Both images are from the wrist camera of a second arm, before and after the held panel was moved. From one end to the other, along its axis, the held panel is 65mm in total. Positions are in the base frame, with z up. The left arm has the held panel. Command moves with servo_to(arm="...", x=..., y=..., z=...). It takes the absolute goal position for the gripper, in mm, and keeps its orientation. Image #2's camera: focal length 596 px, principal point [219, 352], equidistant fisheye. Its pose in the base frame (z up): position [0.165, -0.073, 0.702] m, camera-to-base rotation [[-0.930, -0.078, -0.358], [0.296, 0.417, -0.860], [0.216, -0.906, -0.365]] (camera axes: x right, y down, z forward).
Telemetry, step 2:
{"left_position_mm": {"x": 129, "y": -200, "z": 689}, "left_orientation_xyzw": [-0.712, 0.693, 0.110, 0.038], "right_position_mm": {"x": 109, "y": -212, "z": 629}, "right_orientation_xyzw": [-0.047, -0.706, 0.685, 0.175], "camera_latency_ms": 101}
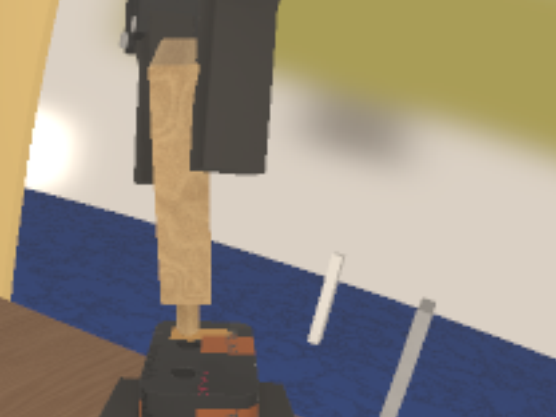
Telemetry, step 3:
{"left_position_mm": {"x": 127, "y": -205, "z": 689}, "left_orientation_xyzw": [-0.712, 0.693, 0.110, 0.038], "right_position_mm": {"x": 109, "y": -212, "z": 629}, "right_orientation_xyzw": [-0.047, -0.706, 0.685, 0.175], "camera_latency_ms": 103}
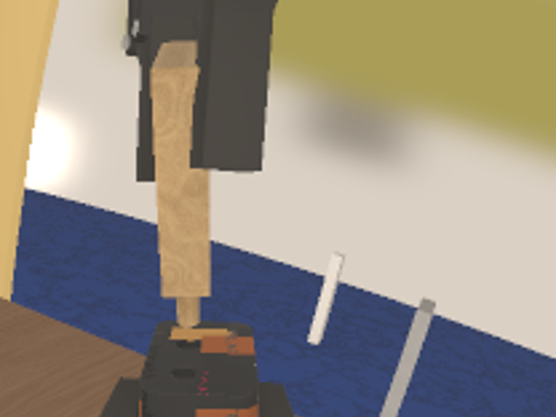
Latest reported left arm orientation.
[-0.712, 0.693, 0.110, 0.038]
